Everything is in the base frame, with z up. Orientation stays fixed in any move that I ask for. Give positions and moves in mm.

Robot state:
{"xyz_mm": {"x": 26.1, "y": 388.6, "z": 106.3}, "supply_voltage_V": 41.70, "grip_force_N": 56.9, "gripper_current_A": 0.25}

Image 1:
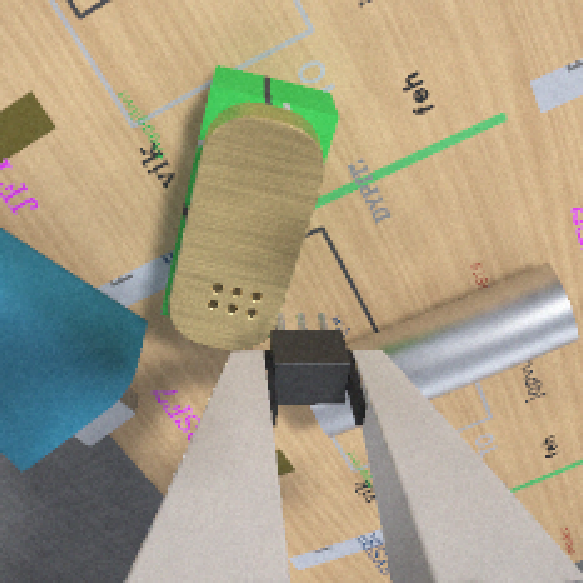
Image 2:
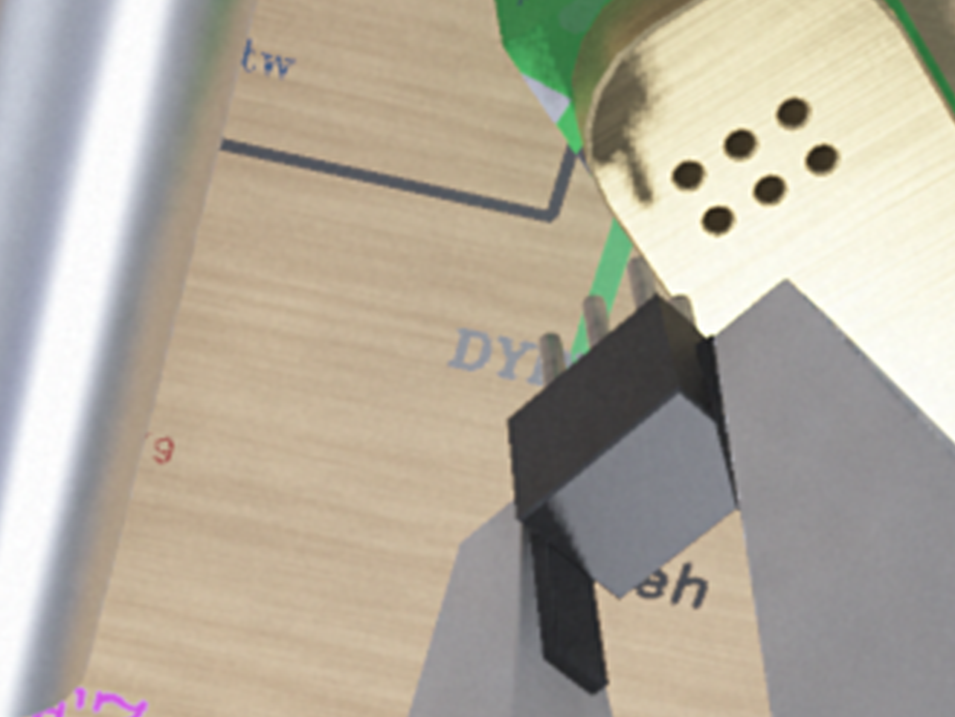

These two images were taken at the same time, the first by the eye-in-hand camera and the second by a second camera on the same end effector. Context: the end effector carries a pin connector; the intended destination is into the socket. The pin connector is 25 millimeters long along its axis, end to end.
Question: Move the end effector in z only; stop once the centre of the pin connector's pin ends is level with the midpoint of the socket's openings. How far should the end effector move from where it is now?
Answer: {"x": 0.0, "y": 0.0, "z": -7.5}

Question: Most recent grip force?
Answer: 56.9 N
